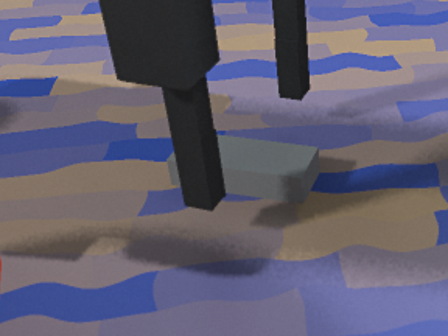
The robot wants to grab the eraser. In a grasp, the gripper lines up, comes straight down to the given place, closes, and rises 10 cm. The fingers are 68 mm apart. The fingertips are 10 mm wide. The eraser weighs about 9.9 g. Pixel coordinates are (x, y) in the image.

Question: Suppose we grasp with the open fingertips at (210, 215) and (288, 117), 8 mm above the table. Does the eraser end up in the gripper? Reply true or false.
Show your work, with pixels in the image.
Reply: Way in: clear.
The fingers overlap it by 3 mm from their tips.
Width at the pads: 20 mm
Once gripped, the pads press on it head-on.
Weight: about 9.9 g
Center of mass: (244, 166), 3 mm horizontally from the middle of where it's gripped
The pads can hold that.
Answer: true
